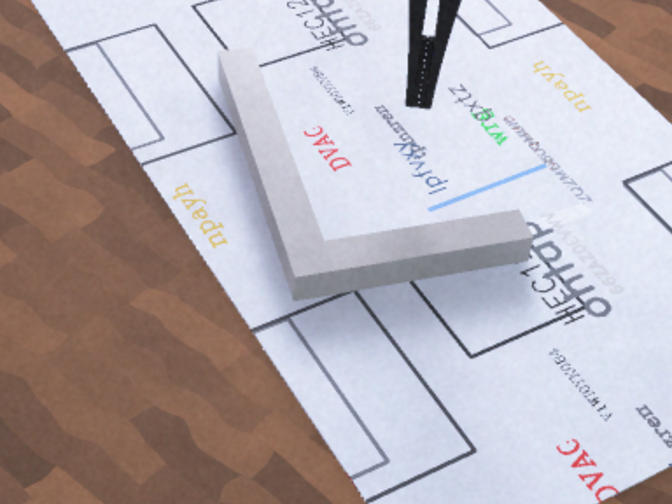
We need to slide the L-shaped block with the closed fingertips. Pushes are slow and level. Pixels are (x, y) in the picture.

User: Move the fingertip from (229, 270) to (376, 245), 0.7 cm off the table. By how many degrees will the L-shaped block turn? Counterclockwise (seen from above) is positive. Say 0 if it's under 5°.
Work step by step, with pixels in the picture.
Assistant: In the picture, it goes mostly right.
The center of mass is at (327, 195).
The push's line passes below the center of mass.
Pushing right, below the center of mass, turns it counterclockwise.
Answer: 25
